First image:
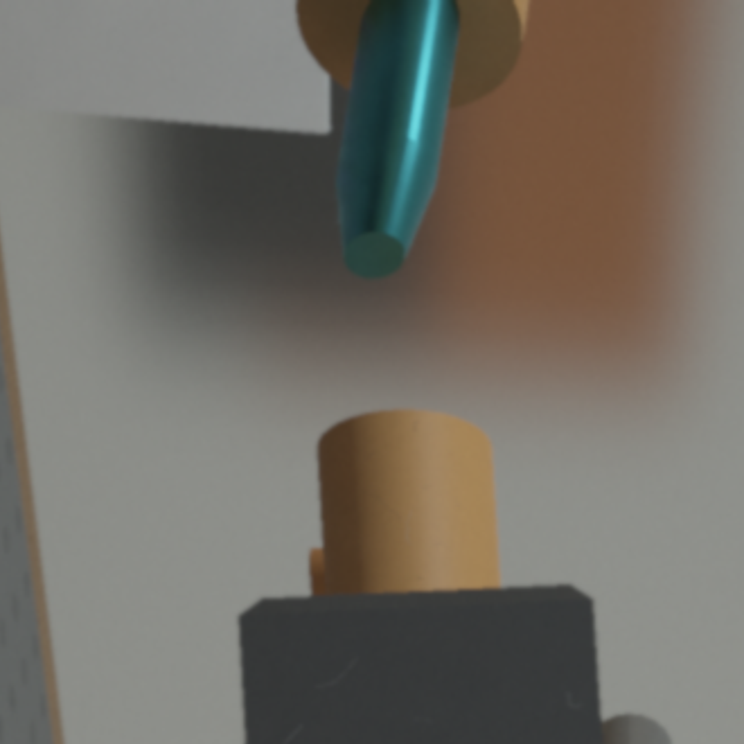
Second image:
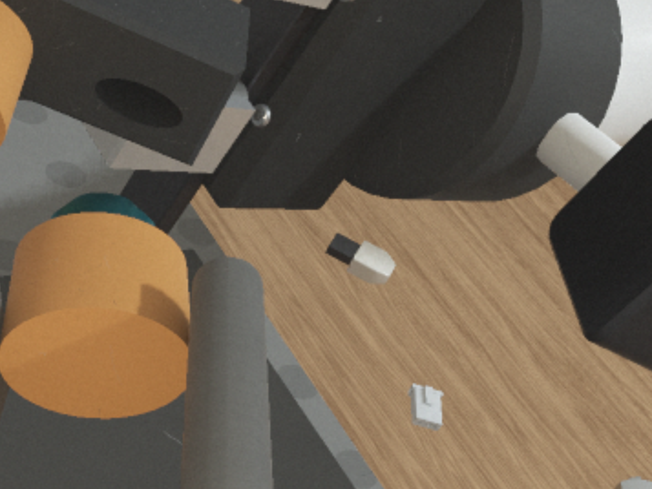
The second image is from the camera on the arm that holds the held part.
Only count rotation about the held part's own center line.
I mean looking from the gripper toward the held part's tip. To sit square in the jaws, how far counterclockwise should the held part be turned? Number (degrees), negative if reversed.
8
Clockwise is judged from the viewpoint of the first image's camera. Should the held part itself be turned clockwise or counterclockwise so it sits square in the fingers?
Clockwise
